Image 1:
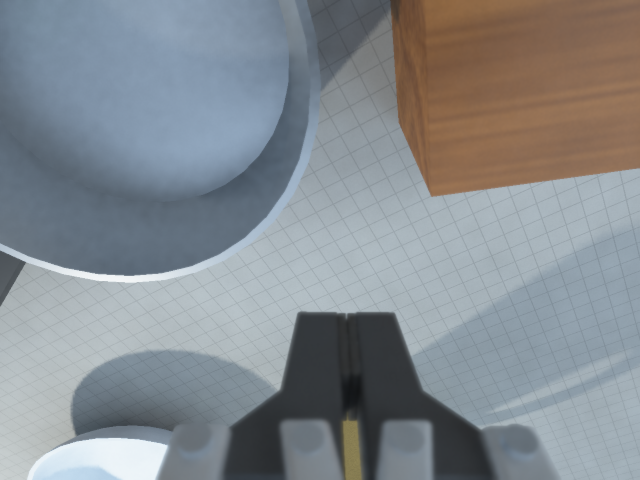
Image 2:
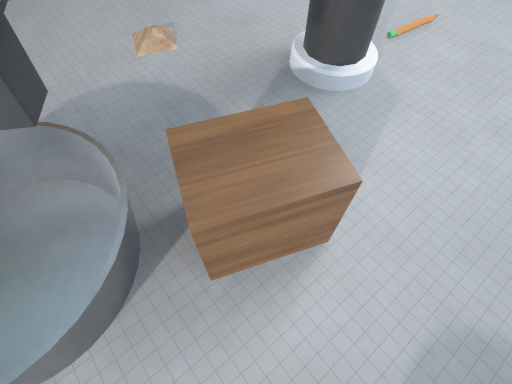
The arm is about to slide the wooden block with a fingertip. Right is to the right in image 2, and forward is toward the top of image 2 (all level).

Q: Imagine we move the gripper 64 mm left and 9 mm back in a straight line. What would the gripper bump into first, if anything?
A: Nothing
